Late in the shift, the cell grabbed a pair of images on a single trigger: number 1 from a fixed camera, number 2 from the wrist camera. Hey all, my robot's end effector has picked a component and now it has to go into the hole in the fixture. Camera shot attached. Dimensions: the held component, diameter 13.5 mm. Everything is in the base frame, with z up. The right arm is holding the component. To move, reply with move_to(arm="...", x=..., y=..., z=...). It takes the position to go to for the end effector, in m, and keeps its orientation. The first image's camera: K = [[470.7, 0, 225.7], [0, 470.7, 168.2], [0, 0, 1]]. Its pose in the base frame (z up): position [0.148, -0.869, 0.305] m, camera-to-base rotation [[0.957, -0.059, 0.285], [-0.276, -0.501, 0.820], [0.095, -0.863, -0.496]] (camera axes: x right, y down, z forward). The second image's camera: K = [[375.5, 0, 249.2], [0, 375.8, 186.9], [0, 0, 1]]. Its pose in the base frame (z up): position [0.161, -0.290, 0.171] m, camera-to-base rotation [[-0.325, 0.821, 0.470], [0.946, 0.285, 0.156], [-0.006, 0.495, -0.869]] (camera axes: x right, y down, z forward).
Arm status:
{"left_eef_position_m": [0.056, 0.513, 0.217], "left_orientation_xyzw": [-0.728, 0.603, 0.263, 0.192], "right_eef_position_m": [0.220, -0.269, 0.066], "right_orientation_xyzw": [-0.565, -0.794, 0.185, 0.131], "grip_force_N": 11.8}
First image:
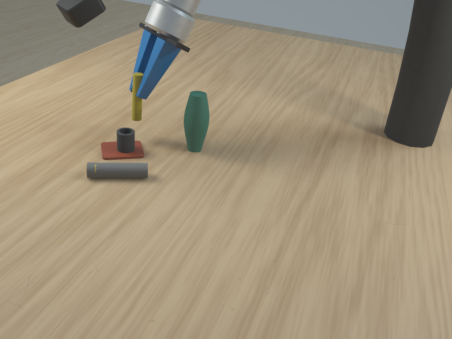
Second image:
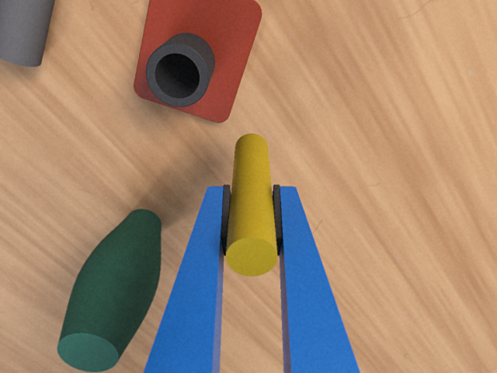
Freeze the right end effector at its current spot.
move_to(arm="right", x=0.220, y=-0.269, z=0.066)
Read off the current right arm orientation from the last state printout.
[-0.565, -0.794, 0.185, 0.131]
